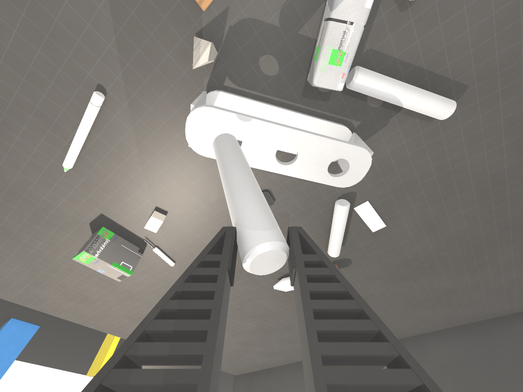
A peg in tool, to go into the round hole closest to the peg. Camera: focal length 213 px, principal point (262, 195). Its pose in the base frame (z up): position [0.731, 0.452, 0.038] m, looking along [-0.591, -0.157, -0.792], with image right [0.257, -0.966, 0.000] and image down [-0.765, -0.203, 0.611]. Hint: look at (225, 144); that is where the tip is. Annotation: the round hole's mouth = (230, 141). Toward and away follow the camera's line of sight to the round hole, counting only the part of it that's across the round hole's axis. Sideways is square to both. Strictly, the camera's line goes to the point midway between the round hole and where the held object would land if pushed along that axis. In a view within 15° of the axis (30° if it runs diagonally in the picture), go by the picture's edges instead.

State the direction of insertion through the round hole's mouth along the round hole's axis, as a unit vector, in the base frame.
[0.00, 0.00, -1.00]

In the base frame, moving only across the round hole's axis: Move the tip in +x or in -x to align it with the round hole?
-x

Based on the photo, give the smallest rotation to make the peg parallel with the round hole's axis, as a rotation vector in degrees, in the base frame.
[-16, -4, 0]

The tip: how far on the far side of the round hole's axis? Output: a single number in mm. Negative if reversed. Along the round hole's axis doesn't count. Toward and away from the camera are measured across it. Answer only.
-5.4

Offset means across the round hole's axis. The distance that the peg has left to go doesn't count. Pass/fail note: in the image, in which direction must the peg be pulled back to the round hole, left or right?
Right

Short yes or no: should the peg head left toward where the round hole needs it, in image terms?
No

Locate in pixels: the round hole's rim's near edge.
(233, 131)

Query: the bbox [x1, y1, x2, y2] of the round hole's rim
[218, 130, 242, 152]

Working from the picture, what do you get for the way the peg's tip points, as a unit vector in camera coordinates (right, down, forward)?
[-0.28, -0.59, 0.76]

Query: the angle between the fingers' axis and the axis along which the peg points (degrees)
16.2

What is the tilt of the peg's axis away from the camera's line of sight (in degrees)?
24.6

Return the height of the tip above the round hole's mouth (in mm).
18.7

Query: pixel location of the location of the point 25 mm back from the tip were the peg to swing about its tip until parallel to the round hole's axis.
(219, 160)

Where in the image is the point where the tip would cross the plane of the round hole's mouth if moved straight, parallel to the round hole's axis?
(228, 134)

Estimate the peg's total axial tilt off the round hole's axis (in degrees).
16.2
